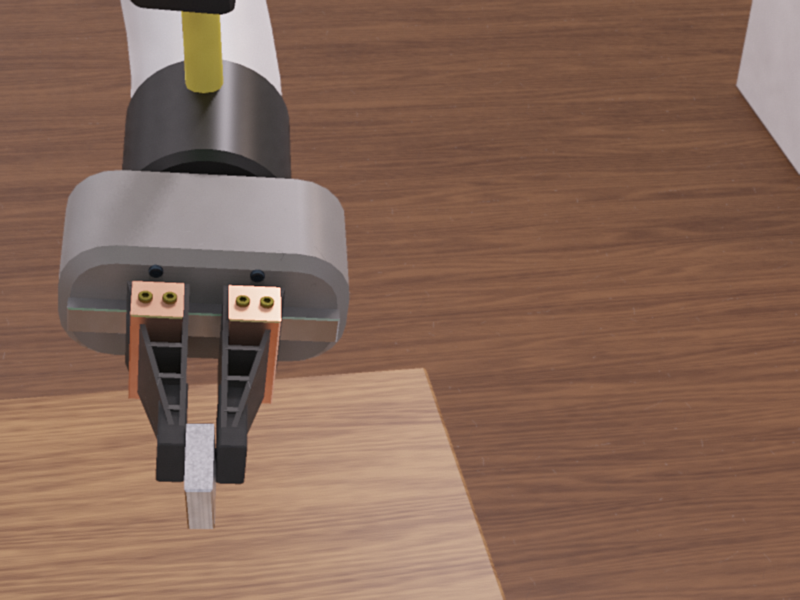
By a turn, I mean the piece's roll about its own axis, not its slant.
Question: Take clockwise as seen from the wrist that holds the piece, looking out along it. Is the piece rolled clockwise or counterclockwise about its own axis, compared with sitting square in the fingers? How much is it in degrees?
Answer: clockwise, 5 degrees
